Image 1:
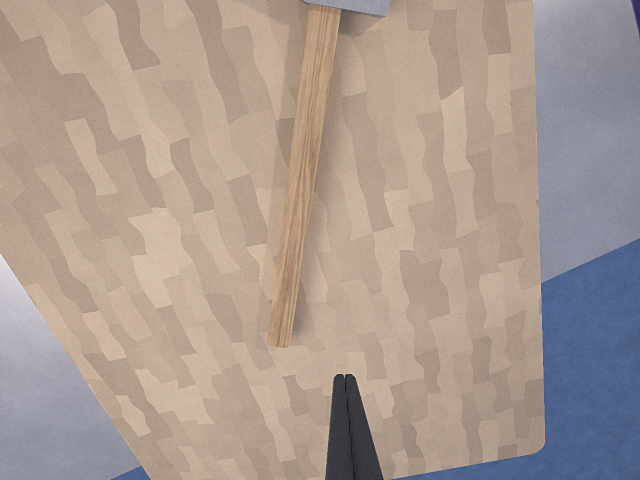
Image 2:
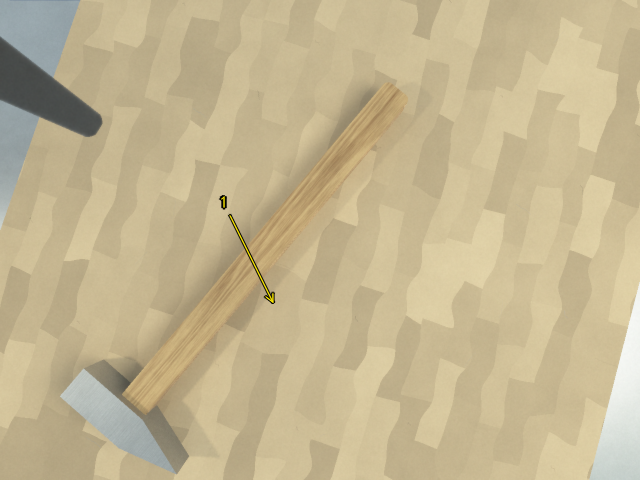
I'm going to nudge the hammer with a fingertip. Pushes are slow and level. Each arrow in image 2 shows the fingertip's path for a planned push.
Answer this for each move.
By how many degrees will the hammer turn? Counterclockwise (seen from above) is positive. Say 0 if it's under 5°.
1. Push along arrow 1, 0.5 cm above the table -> -20
